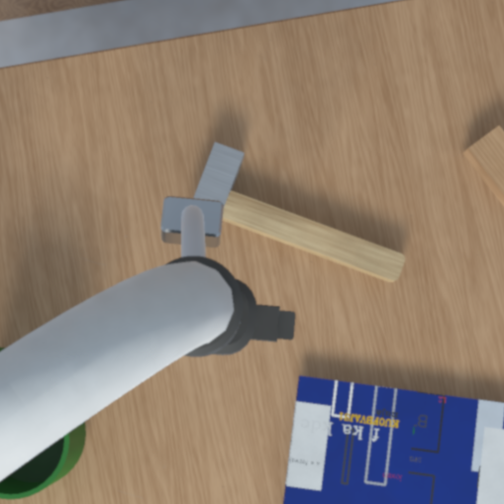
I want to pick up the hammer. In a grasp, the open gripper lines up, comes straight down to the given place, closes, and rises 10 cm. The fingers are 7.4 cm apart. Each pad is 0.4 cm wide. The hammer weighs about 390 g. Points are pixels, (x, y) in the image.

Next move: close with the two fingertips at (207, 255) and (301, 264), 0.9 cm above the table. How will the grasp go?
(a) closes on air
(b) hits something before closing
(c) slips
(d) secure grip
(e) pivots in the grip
a
